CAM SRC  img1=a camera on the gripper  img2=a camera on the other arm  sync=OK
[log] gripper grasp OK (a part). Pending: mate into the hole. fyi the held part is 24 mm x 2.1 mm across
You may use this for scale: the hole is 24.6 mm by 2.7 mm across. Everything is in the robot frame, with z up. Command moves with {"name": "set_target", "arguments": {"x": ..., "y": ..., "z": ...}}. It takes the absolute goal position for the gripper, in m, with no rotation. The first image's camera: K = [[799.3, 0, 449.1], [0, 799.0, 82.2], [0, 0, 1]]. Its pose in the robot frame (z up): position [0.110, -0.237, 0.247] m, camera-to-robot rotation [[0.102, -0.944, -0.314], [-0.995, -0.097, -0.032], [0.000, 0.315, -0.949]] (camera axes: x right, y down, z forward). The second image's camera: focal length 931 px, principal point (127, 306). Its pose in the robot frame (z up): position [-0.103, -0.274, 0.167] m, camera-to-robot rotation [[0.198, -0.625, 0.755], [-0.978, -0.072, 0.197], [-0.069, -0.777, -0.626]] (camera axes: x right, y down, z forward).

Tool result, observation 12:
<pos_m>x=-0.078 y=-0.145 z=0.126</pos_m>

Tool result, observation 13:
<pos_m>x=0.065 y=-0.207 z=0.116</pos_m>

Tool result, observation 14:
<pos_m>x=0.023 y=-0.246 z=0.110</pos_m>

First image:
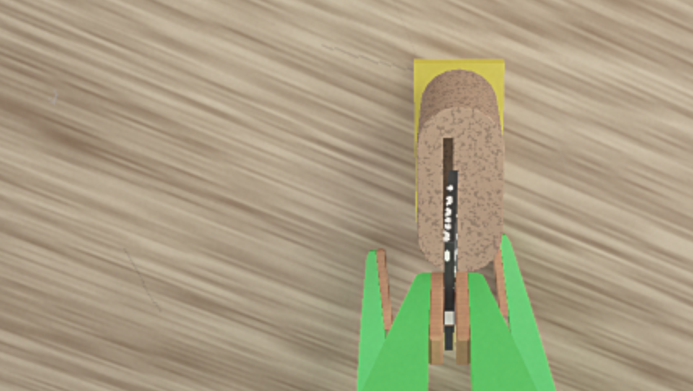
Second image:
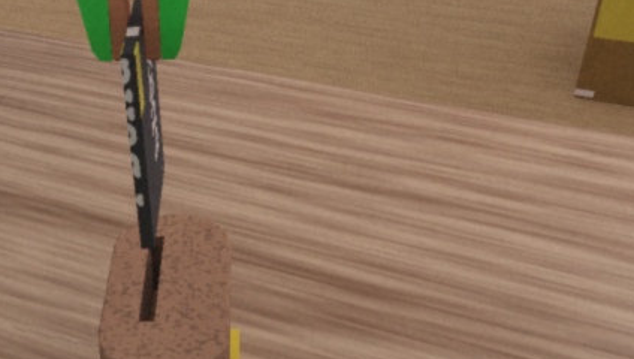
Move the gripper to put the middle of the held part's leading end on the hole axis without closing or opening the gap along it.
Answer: {"name": "set_target", "arguments": {"x": 0.024, "y": -0.245, "z": 0.110}}
